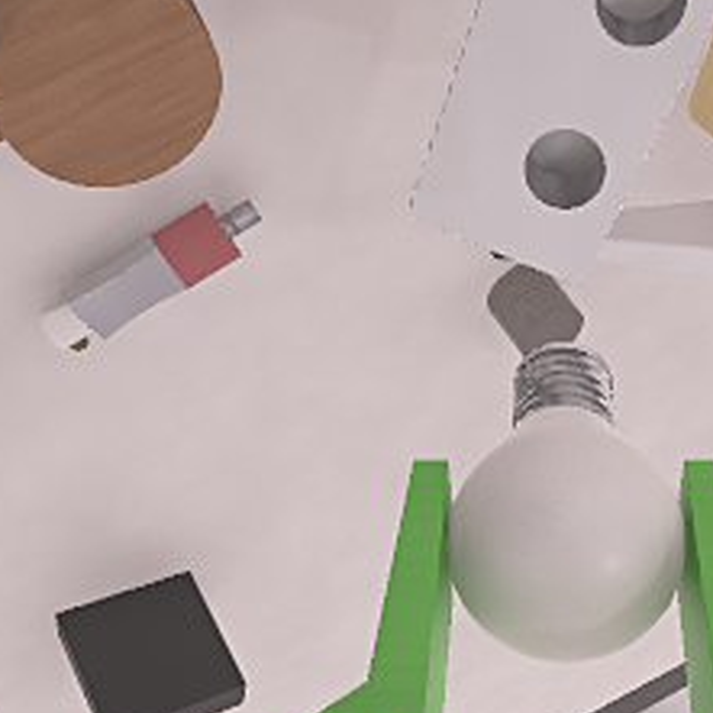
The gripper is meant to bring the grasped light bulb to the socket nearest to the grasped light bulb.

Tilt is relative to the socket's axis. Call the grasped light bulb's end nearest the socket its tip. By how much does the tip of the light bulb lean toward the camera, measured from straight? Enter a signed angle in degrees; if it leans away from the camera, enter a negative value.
3.7°

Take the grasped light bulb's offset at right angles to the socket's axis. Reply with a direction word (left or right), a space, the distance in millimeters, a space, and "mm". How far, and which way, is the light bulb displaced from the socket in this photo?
right 2 mm

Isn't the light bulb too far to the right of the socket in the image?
Yes

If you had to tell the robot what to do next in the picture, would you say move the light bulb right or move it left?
I'd say move it left.

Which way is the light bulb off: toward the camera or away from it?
Away from the camera, 8 mm.

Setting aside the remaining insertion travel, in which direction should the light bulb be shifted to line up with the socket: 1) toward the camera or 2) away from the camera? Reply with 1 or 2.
1

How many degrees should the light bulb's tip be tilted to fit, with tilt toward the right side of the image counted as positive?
2.3°

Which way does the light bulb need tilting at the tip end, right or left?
Right
